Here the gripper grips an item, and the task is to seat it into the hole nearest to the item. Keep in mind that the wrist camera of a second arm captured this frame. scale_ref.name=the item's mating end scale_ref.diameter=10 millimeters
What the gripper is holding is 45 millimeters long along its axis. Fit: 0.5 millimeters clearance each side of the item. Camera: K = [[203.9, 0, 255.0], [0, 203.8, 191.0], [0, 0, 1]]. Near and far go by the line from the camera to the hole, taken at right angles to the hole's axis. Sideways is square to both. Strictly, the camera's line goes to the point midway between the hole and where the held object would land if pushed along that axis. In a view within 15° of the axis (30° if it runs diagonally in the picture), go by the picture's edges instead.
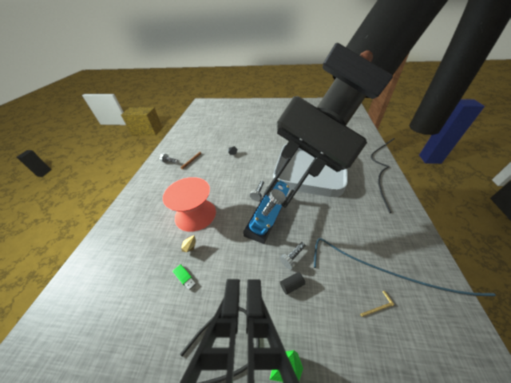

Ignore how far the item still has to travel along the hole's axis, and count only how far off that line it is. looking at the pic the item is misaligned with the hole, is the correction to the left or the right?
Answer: to the right
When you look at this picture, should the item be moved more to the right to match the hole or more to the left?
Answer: right
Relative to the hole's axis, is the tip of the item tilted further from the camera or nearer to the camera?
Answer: Nearer
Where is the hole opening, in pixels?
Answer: (266, 215)
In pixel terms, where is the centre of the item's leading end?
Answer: (265, 213)
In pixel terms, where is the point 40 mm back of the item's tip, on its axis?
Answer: (277, 197)
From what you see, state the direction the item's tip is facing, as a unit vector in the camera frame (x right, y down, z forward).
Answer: [-0.40, 0.66, 0.64]
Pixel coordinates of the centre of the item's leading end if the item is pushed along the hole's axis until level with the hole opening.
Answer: (263, 215)
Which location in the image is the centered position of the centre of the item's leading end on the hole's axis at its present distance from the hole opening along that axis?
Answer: (267, 214)
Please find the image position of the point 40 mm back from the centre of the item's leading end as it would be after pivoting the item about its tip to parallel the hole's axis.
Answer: (274, 200)
